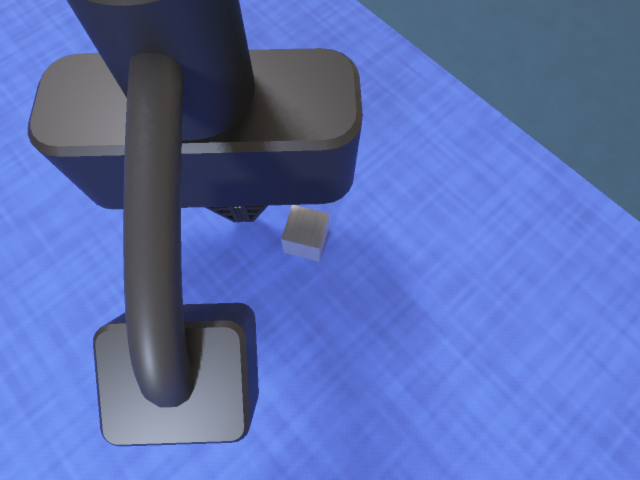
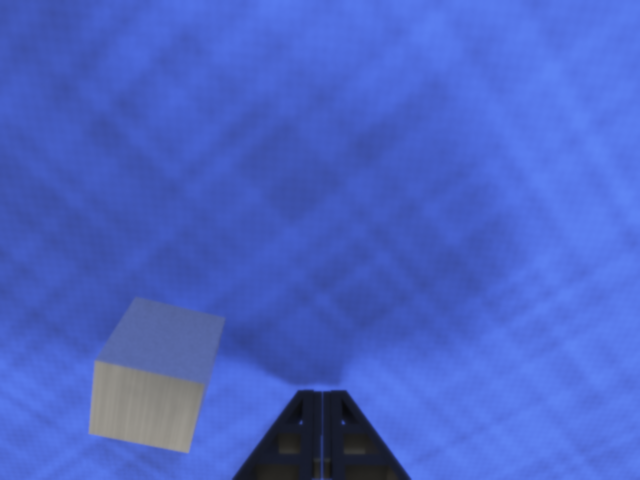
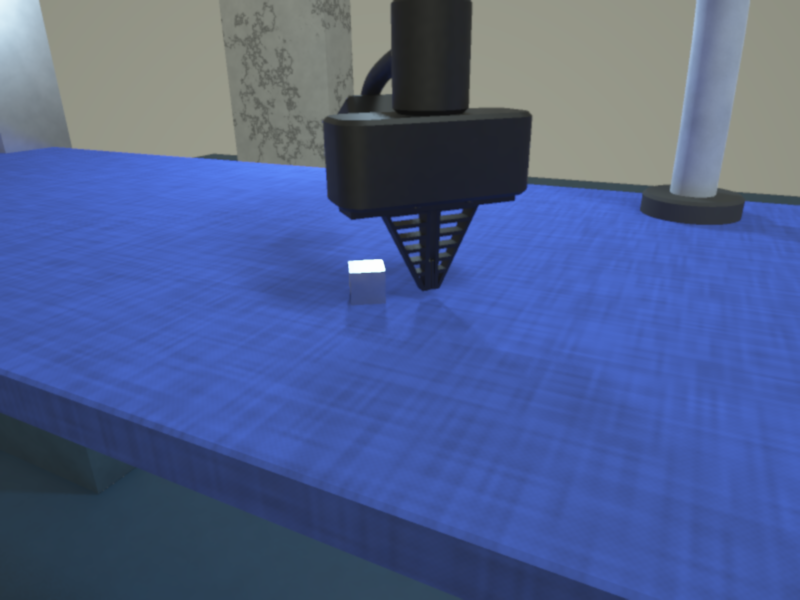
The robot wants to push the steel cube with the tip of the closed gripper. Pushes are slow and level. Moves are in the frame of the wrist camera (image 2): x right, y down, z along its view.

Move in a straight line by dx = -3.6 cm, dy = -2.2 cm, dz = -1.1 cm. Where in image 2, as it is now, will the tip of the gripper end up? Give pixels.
(164, 322)

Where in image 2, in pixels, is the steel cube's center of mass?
(161, 372)

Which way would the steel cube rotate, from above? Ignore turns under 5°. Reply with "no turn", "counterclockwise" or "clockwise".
counterclockwise
